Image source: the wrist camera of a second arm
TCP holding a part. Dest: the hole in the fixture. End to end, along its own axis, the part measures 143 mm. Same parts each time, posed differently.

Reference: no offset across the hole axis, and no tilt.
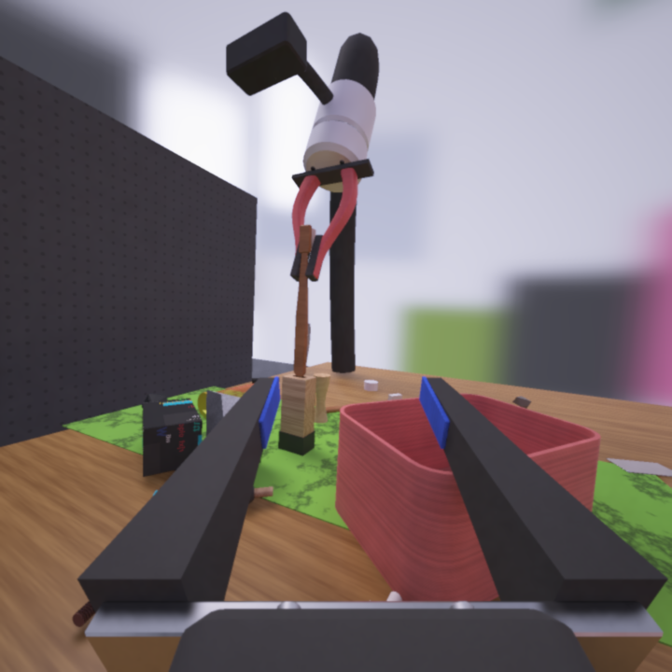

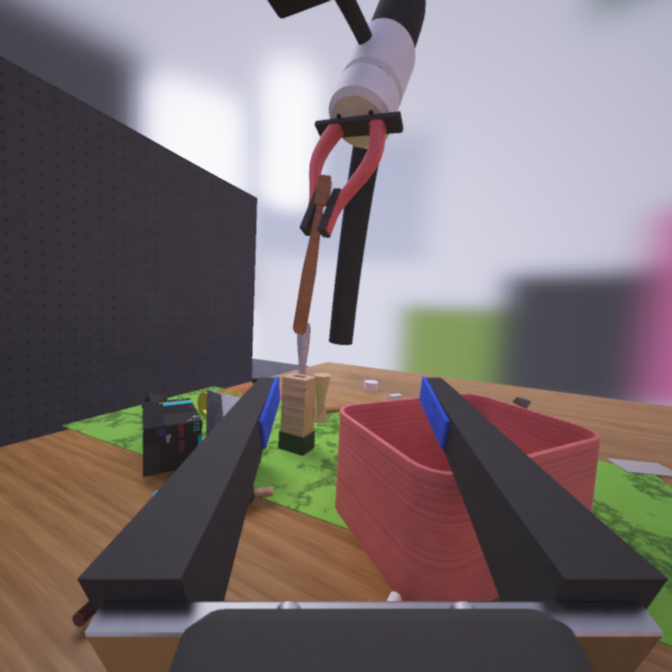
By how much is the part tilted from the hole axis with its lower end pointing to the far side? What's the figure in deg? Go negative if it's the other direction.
5
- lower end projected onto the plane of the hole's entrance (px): [296, 377]
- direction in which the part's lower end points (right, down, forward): [-0.18, 0.97, 0.14]

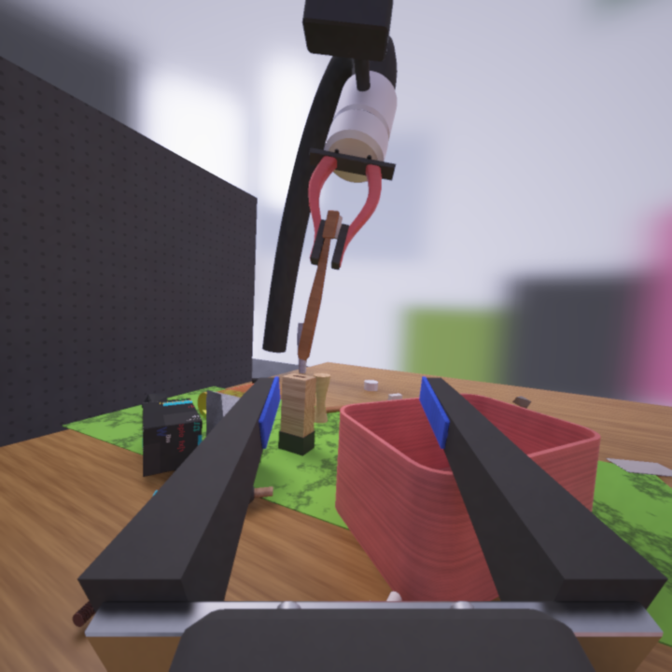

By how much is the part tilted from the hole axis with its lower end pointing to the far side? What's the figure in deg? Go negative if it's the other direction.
2
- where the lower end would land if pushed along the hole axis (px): [301, 376]
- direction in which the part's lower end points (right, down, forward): [-0.22, 0.97, 0.09]

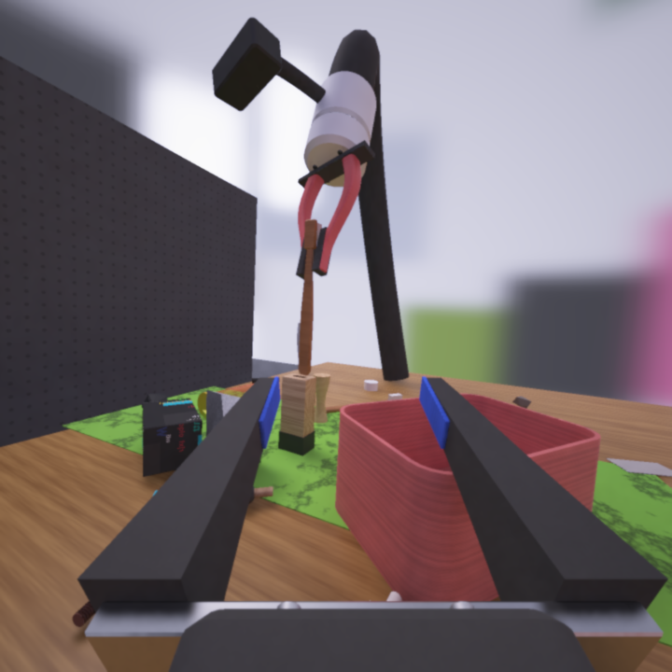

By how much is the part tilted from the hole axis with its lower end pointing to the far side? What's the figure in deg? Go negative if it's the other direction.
3
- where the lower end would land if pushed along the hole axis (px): [304, 377]
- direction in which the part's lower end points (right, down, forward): [-0.06, 0.99, 0.12]

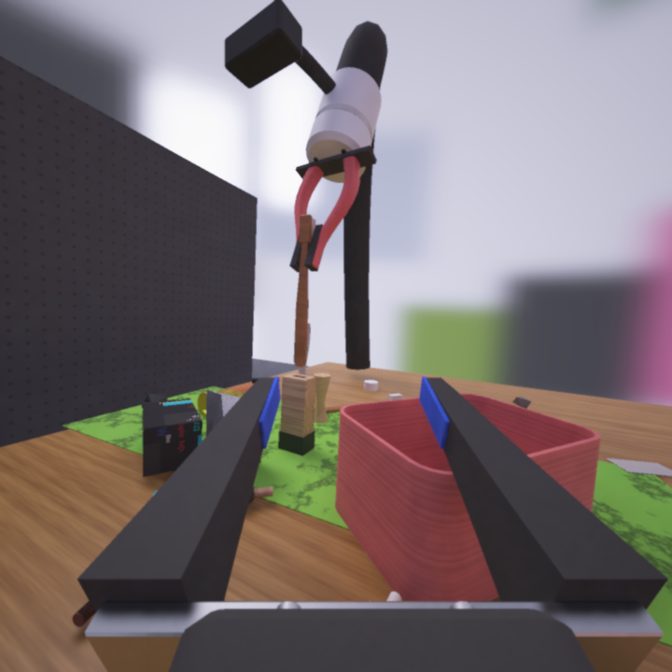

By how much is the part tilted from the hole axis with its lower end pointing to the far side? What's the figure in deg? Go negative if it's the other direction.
0
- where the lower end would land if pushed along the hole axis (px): [299, 376]
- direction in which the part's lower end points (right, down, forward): [-0.05, 1.00, 0.07]

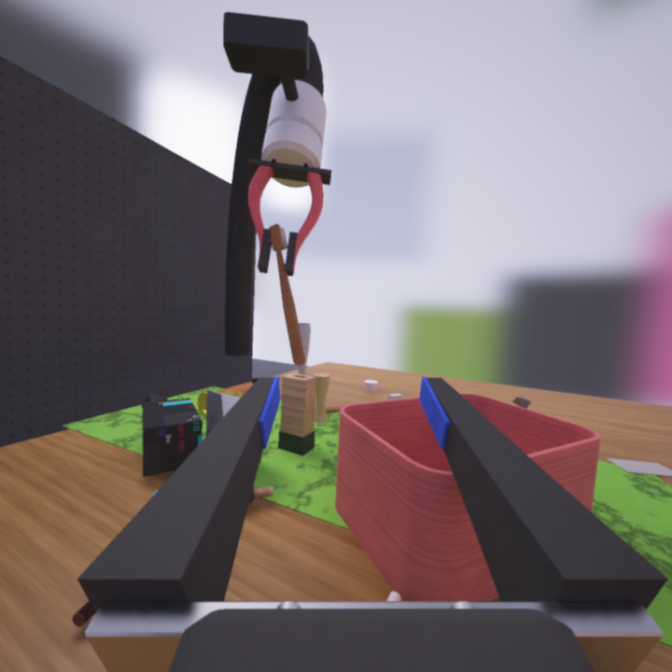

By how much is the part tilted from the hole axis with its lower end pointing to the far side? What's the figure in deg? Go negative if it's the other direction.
-10
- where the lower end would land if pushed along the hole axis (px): [299, 375]
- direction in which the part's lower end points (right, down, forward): [0.19, 0.98, -0.07]

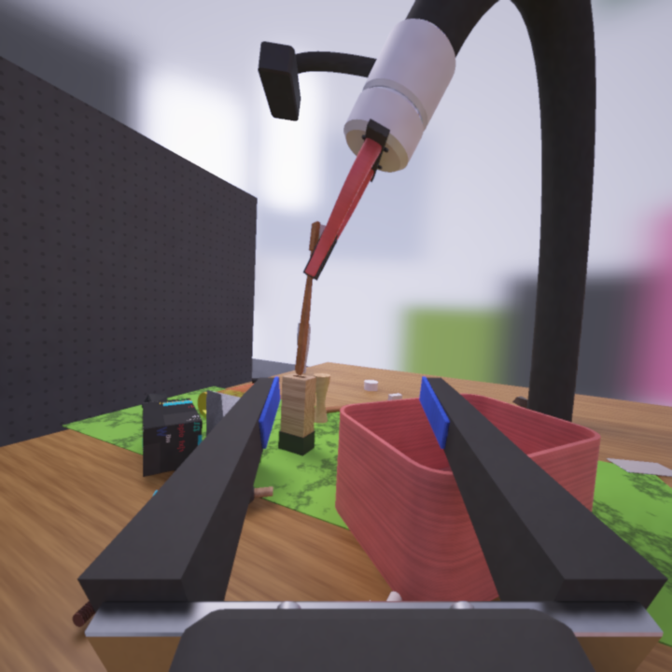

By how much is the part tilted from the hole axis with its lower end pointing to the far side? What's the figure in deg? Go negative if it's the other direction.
3
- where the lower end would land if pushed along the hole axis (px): [298, 376]
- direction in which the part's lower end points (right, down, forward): [-0.13, 0.99, 0.11]

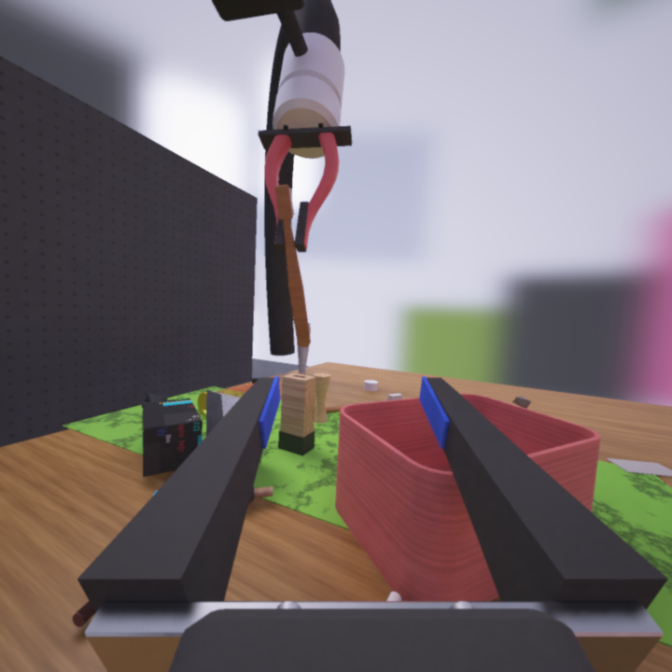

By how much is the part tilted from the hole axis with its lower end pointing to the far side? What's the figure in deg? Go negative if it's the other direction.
16
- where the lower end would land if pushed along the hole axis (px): [303, 375]
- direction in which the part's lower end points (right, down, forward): [0.09, 0.93, 0.36]
